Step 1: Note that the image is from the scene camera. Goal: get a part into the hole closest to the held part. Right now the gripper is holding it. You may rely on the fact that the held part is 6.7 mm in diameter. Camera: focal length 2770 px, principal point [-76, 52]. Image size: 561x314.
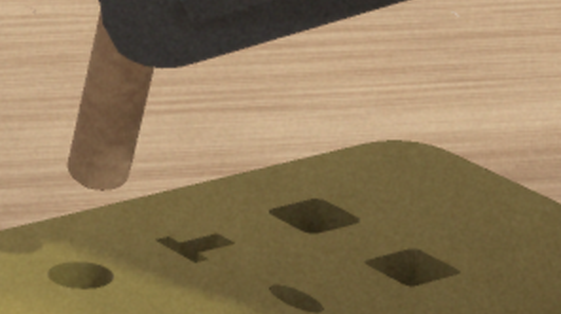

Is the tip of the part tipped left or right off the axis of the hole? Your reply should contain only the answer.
left

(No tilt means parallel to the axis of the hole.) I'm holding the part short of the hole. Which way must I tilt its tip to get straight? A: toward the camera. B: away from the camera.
A

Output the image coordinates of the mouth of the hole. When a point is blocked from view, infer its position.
[80, 275]

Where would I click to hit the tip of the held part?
[97, 173]

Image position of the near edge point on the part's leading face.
[95, 190]

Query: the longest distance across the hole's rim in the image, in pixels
66 px

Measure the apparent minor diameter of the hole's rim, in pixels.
27 px

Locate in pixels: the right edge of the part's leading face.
[122, 177]

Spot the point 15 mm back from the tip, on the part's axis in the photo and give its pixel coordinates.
[121, 64]

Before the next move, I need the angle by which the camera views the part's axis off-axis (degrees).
50 deg

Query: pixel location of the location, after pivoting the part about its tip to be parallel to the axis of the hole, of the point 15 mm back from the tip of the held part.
[103, 40]

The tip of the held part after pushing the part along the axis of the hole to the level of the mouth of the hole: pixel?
[92, 271]
